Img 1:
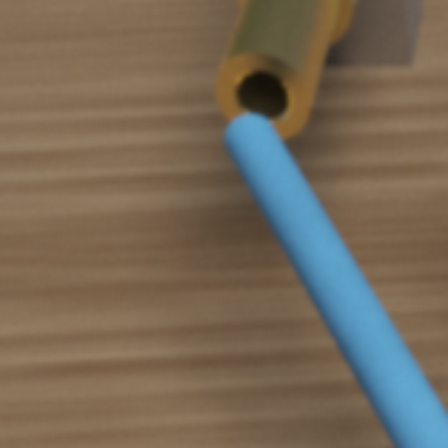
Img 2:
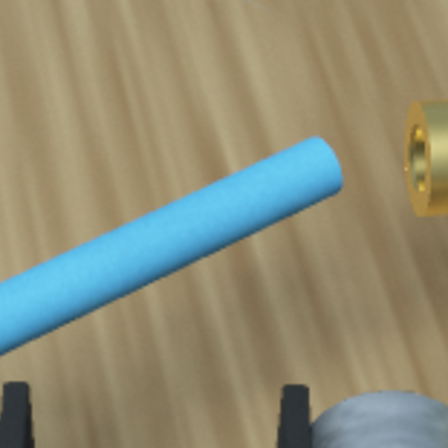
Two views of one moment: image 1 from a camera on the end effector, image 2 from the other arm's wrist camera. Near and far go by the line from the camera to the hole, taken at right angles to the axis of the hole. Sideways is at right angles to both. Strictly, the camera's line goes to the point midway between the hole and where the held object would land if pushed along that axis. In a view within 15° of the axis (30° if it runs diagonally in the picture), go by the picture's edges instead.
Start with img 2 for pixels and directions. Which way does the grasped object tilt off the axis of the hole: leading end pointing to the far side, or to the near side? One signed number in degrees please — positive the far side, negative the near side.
18
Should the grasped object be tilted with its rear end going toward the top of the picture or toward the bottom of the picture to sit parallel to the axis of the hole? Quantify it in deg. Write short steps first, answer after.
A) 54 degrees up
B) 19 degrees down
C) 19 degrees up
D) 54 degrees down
Leading end at [324, 165]
30 mm back along its center line: [73, 284]
If it were straight, that would be at [34, 185]
The difference has a component of 99.2 px toward the bottom of the picture
At about 10.04 px/mm, that's 99.2 / 10.04 = 9.9 mm
Its rear end leans asin(9.9 / 30) = 19° that way, so its leading end points toward the top of the picture
Answer: C
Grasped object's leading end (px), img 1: [250, 139]
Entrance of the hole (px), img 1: [263, 97]
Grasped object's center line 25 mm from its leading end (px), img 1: [313, 247]
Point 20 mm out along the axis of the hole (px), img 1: [235, 185]
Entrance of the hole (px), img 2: [417, 159]
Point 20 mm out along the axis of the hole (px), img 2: [226, 172]
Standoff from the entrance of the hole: 9.8 mm
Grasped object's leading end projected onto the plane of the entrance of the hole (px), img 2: [417, 159]
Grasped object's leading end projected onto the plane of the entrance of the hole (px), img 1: [263, 97]
